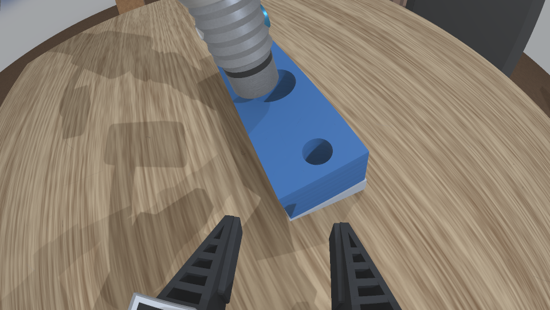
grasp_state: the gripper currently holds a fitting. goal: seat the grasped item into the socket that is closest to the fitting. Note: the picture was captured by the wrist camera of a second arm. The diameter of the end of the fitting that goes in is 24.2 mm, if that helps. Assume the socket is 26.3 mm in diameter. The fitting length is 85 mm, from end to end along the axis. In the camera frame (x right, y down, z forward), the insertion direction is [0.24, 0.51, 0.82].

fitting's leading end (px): (256, 82)
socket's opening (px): (272, 84)
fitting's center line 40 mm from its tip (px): (228, 15)
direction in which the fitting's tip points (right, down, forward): [0.23, 0.50, 0.83]
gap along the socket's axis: 8.8 mm
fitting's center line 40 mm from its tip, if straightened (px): (228, 14)
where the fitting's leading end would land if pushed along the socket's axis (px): (261, 94)
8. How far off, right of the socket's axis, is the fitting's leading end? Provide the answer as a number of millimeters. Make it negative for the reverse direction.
-7.6
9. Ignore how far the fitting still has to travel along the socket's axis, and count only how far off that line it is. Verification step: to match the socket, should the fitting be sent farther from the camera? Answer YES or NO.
YES
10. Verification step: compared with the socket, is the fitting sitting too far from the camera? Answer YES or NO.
NO
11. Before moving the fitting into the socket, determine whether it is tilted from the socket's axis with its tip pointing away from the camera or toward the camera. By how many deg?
away, 1°
